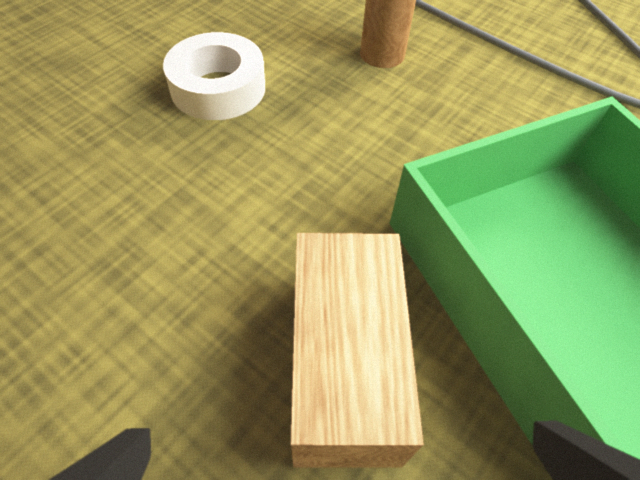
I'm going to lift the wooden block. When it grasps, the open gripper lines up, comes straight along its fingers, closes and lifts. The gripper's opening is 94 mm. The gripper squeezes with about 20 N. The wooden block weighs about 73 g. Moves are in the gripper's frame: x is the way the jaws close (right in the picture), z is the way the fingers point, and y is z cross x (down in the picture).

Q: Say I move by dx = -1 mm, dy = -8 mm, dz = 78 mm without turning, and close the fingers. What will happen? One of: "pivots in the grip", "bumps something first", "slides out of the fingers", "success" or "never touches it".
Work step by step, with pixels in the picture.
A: Open fingertips: (209, 322) and (441, 320)
Their height above the table: 14 mm
Way in: clear.
The fingers overlap it by 35 mm from their tips.
Width at the pads: 40 mm
Once gripped, the pads press on it head-on.
Weight: about 73 g
Center of mass: (348, 346)
The pads can hold that.
Answer: success

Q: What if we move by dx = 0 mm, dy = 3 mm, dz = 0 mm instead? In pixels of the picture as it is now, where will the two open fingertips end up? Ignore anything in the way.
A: (151, 453) and (532, 445)

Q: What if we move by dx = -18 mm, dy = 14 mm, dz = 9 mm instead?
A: (92, 477) and (448, 470)

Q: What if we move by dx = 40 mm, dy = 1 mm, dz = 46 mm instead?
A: (311, 372) and (582, 368)

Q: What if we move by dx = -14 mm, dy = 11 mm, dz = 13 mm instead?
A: (115, 455) and (459, 448)

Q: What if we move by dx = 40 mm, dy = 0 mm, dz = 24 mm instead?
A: (313, 397) and (626, 392)
